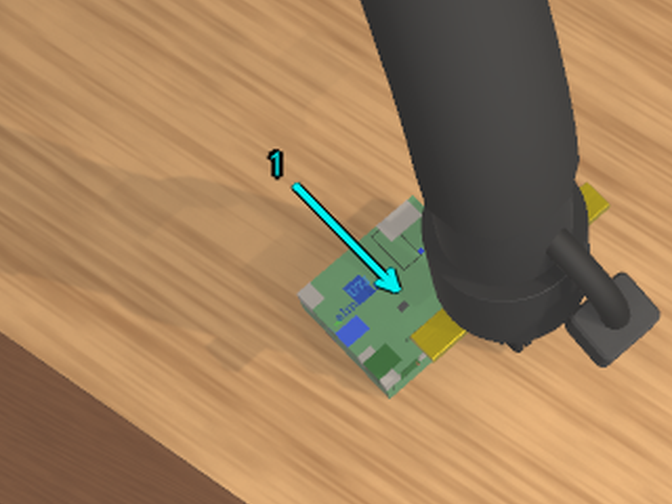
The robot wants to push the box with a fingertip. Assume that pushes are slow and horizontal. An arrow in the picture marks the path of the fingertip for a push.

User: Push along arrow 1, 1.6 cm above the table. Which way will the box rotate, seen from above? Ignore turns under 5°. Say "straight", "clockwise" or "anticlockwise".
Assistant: straight
